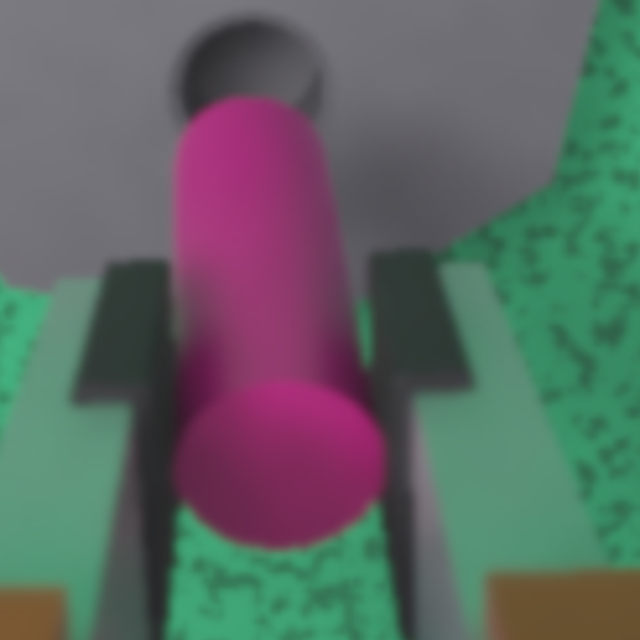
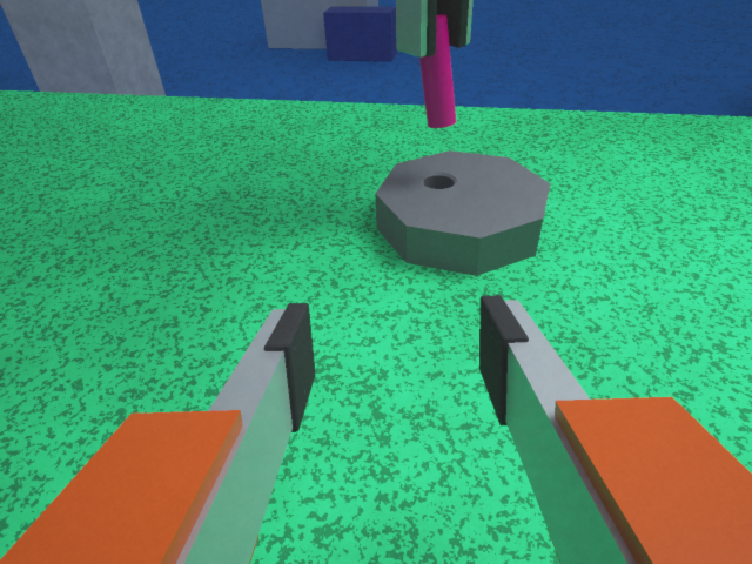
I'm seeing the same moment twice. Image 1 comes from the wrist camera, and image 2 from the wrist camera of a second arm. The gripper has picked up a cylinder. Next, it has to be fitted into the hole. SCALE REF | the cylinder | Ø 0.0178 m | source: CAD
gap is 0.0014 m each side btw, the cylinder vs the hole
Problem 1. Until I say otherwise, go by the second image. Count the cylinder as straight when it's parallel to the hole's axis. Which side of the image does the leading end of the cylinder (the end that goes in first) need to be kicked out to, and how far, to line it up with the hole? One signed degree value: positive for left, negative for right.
9°
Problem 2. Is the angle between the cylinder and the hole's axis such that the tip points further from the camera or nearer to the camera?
nearer
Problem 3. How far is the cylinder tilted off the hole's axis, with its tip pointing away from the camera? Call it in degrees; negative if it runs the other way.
-6
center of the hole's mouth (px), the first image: (251, 94)
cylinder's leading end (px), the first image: (250, 165)
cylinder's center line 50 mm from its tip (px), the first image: (274, 407)
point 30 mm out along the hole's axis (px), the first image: (251, 149)
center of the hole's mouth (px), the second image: (438, 180)
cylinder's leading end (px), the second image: (441, 123)
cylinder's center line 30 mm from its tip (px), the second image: (436, 72)
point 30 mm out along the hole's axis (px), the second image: (440, 137)
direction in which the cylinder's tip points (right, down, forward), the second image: [0.18, 0.83, 0.53]
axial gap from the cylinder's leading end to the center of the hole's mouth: 39.3 mm
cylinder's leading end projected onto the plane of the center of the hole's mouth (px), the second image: (439, 180)
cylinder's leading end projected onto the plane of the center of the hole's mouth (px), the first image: (251, 90)
